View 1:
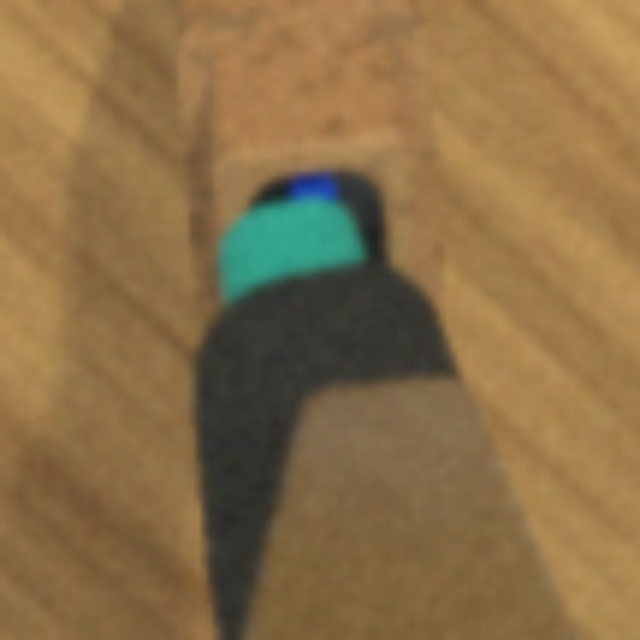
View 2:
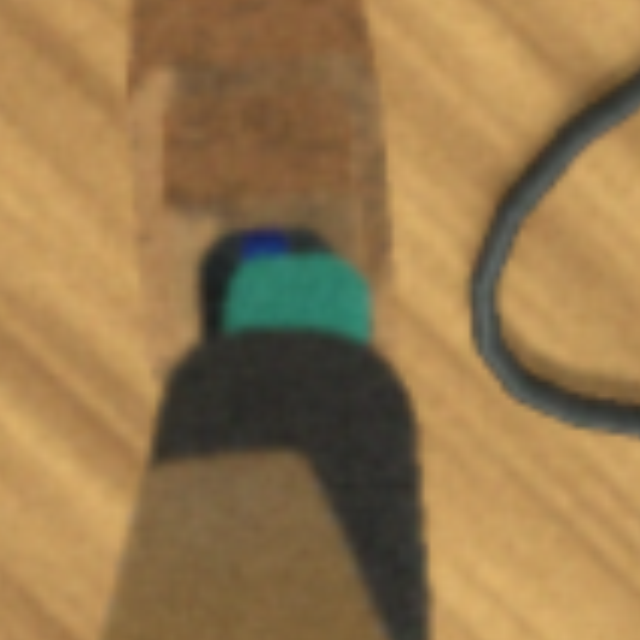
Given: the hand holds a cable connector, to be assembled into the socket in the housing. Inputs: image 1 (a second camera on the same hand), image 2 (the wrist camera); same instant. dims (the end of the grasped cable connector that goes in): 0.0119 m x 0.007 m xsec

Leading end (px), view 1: (292, 316)
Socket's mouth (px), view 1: (320, 287)
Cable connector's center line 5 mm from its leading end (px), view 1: (309, 384)
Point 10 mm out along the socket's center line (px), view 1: (331, 427)
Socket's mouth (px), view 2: (272, 344)
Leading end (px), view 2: (305, 369)
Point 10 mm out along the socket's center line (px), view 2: (284, 488)
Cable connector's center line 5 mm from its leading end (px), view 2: (299, 440)
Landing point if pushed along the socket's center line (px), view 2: (303, 342)
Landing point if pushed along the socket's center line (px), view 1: (290, 290)
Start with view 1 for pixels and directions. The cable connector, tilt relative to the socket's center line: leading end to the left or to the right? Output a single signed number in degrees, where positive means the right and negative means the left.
-7
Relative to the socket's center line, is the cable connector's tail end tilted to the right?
Yes
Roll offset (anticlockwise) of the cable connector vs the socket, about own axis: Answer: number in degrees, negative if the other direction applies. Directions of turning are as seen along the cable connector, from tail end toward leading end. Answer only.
0
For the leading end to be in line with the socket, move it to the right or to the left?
Right
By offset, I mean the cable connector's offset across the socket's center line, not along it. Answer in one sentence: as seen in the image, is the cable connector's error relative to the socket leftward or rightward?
Its error is leftward.
